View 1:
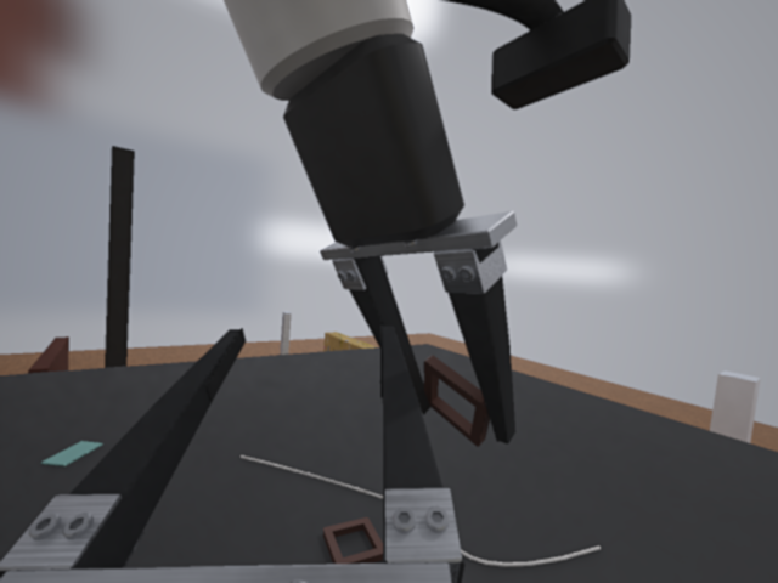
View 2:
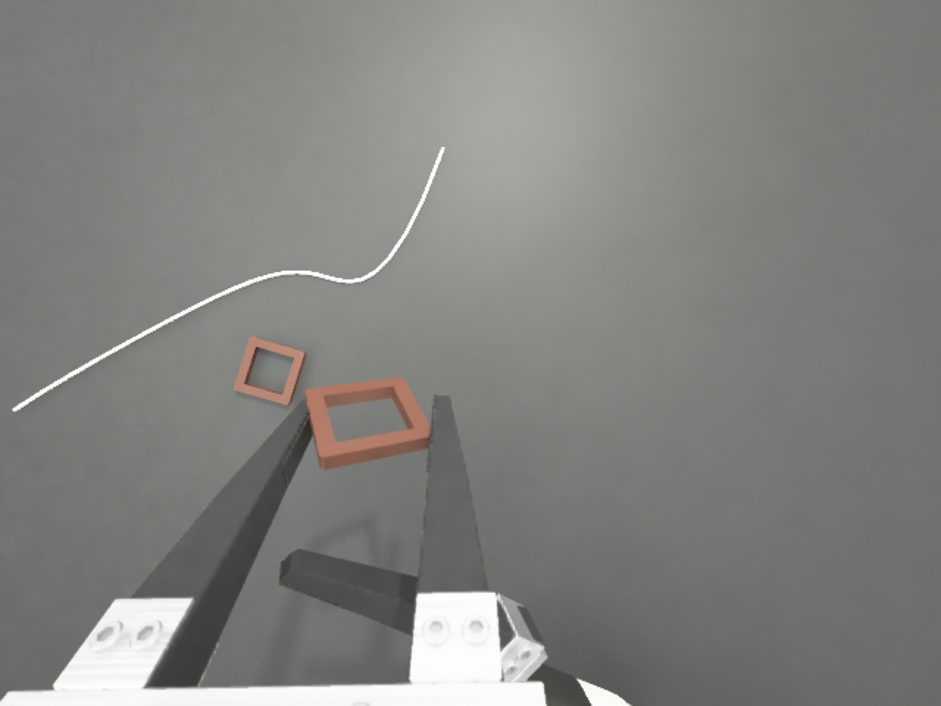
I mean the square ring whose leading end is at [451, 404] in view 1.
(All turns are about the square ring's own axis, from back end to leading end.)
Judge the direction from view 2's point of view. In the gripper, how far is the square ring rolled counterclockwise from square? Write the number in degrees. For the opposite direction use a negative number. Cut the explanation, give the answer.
24
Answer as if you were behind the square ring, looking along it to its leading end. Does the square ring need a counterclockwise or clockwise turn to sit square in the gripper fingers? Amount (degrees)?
clockwise, 24°
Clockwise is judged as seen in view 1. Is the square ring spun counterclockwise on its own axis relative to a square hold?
no
